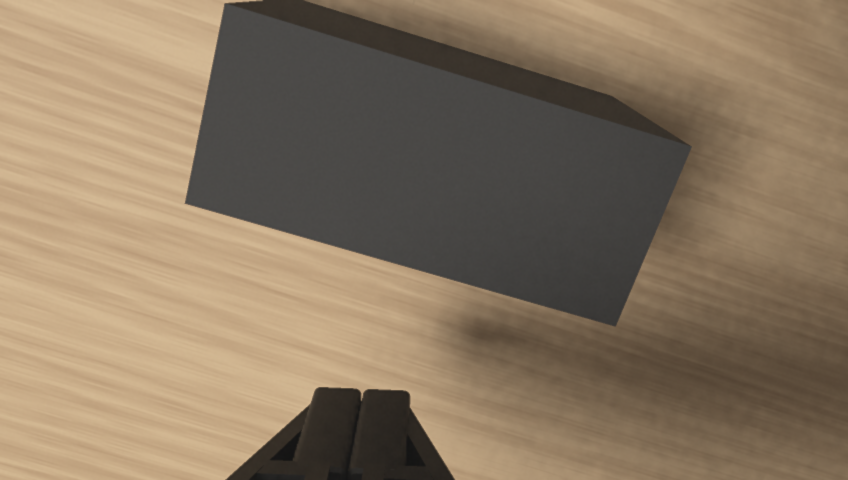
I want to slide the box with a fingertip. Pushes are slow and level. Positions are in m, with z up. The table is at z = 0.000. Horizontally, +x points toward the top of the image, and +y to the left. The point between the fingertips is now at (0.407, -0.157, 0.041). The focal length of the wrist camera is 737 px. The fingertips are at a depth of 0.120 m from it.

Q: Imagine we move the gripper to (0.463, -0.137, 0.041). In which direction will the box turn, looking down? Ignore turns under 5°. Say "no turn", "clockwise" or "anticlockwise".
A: clockwise
